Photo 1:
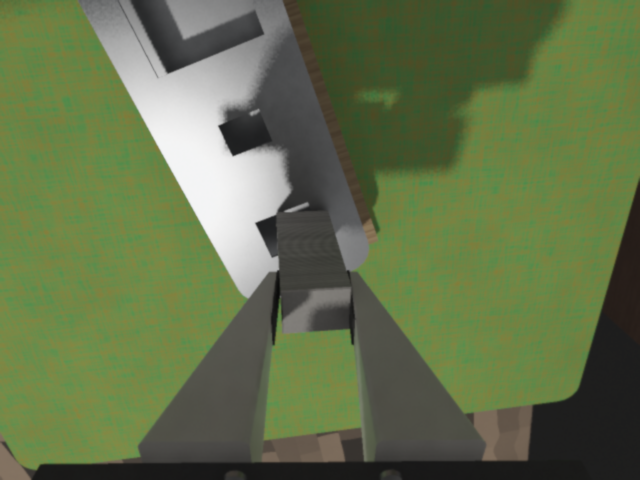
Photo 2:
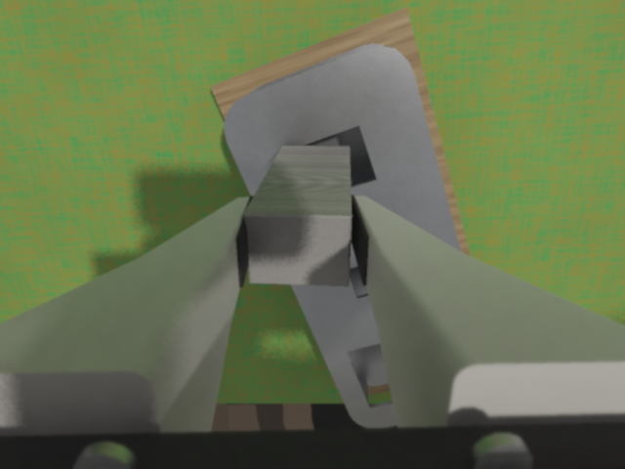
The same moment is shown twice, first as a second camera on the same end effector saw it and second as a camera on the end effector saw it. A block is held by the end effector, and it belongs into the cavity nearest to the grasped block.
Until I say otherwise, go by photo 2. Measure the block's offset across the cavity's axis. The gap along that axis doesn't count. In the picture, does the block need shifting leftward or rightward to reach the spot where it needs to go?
It needs shifting rightward.
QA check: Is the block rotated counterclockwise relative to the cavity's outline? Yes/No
No
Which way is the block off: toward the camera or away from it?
Away from the camera, 3 mm.
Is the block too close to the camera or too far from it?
Too far
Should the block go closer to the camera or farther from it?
Closer
